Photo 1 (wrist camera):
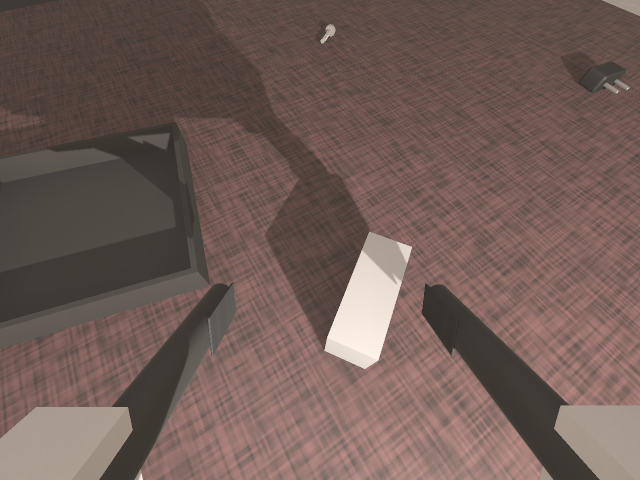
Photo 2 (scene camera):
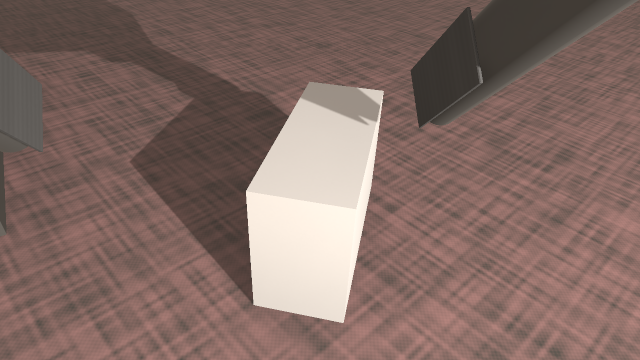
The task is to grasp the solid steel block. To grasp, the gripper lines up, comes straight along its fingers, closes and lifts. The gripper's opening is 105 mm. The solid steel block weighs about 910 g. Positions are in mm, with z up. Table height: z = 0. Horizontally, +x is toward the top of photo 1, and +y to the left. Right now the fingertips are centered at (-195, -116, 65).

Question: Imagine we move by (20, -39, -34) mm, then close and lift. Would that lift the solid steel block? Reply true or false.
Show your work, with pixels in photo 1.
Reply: Open fingertips: (307, 285) and (456, 286)
Their height above the table: 30 mm
Way in: clear.
The fingers overlap it by 35 mm from their tips.
Width at the pads: 39 mm
Once gripped, the pads press on it head-on.
Weight: about 910 g
Center of mass: (367, 300)
The pads can hold that.
Answer: true
